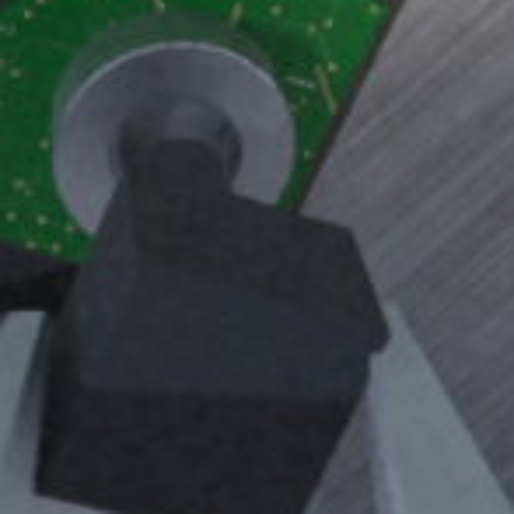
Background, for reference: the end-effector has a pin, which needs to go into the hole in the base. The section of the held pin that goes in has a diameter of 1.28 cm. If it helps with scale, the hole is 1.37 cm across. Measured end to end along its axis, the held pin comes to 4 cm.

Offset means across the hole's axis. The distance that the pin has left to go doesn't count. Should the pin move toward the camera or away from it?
toward
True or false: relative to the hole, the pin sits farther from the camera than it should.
True
